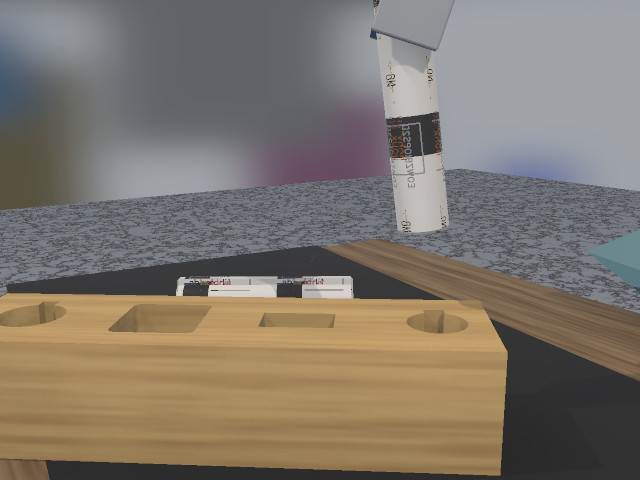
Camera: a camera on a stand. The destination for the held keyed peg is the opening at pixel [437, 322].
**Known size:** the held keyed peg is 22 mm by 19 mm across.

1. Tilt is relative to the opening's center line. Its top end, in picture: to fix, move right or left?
right

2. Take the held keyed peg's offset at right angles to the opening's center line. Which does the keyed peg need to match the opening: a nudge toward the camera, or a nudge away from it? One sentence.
It needs a nudge toward the camera.

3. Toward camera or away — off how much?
17.9 mm away from the camera.

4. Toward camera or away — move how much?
17.9 mm toward the camera.

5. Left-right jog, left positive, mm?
-6.0 mm

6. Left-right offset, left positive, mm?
6.0 mm
